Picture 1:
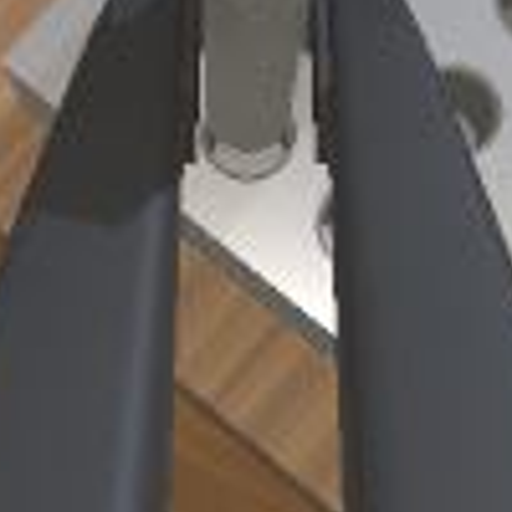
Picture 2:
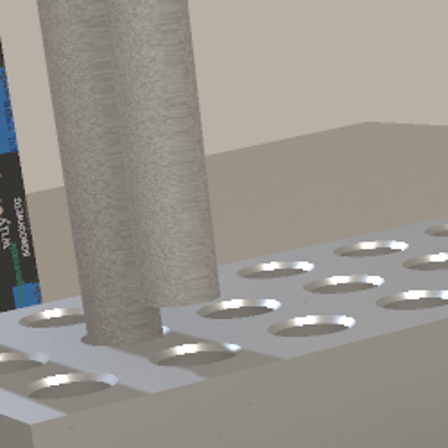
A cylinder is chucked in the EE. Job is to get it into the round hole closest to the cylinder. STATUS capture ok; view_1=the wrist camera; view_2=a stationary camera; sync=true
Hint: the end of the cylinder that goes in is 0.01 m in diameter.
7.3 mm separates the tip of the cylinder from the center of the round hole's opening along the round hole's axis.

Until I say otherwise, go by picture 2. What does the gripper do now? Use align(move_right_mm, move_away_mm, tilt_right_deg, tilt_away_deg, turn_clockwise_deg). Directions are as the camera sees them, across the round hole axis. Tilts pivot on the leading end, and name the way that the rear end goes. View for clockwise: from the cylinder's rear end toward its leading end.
align(0.9, -0.3, -1, -1, 0)

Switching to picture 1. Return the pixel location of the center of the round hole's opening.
(248, 132)

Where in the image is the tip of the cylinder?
(247, 111)

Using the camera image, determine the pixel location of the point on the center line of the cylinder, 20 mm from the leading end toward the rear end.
(250, 69)

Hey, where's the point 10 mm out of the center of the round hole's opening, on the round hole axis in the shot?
(247, 113)

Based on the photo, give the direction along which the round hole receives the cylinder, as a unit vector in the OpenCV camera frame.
[0.00, 0.35, 0.94]

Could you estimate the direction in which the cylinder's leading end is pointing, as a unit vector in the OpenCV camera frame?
[-0.02, 0.34, 0.94]

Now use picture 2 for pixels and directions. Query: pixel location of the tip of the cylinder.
(180, 298)

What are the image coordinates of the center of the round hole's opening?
(195, 354)

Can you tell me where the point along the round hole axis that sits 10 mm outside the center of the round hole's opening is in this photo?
(185, 278)

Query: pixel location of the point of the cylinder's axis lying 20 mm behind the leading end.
(162, 140)

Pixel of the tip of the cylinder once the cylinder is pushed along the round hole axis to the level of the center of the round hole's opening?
(188, 354)

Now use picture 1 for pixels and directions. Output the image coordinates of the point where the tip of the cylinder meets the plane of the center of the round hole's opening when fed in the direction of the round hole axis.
(248, 125)

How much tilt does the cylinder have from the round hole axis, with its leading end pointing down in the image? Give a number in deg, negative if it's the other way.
-1

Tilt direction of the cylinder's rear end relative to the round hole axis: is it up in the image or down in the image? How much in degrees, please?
1° down
